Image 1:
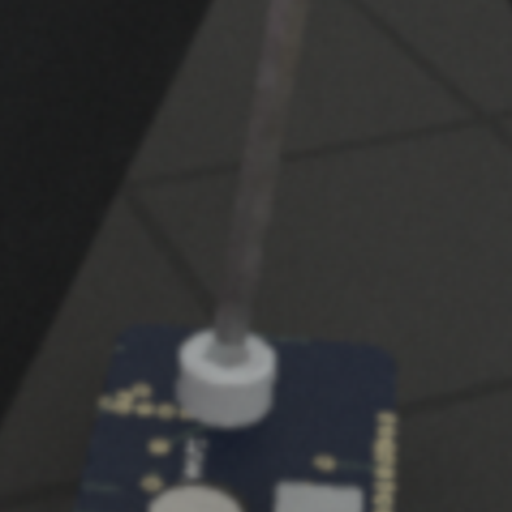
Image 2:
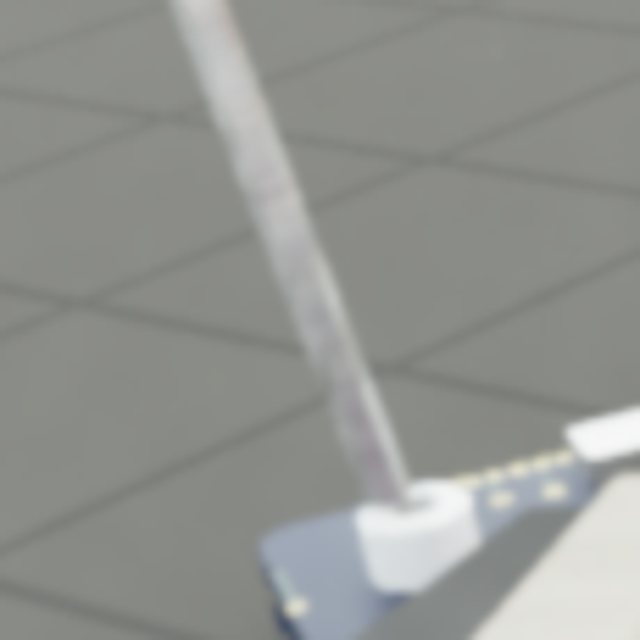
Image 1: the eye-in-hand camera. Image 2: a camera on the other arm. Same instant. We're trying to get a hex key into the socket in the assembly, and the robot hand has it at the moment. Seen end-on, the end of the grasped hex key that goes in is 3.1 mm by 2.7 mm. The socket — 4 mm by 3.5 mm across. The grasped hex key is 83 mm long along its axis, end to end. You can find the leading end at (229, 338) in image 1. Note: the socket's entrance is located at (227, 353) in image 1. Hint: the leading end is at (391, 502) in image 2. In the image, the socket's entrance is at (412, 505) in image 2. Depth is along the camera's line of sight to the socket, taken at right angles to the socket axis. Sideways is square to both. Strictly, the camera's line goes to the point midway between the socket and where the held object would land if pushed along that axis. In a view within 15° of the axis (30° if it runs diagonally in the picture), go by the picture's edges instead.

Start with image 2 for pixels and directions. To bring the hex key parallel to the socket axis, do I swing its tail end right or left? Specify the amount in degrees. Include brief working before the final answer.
Leading end at (391, 502)
30 mm back along its center line: (230, 86)
If it were straight, that would be at (290, 79)
The difference has a component of 60.5 px left
At about 16.23 px/mm, that's 60.5 / 16.23 = 3.7 mm
Its tail end leans asin(3.7 / 30) = 7° that way, so its leading end points right
Answer: 7° right
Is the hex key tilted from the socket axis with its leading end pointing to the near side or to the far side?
near side
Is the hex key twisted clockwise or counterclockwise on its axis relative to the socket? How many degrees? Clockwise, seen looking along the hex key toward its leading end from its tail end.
Hard to tell from this view: somewhere between 7° clockwise and 21° counterclockwise. A closer look or another angle would help.
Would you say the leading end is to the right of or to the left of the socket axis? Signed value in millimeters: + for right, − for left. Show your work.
Leading end at (391, 502), socket at (412, 505)
Gap along the axis ≈ 0.6 mm
Pushed straight in, it lands at (392, 510)
Its miss has a component of 20.3 px left
Scale that way ≈ 15.21 px/mm
Offset = 20.3 / 15.21 = 1.3 mm
Answer: -1.3
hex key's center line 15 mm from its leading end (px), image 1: (258, 178)
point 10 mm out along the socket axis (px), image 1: (233, 254)
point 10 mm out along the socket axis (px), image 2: (381, 370)
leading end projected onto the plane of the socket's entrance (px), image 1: (229, 343)
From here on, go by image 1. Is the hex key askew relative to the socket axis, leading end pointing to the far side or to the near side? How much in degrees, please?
6° to the near side
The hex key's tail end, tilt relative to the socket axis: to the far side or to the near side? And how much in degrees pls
6° to the far side
